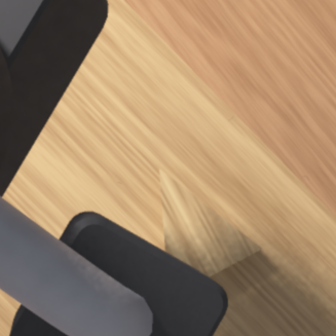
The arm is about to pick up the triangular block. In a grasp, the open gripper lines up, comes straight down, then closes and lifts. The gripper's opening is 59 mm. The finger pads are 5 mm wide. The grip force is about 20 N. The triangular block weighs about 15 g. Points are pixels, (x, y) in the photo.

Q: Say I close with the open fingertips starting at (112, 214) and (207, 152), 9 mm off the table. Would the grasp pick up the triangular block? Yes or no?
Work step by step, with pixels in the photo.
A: Way in: clear.
The fingers overlap it by 6 mm from their tips.
Width at the pads: 5 mm
Once gripped, the pads press on it about 25° from head-on.
Weight: about 15 g
Center of mass: (197, 239), 35 mm horizontally from the middle of where it's gripped
The pads can hold that.
Answer: Yes
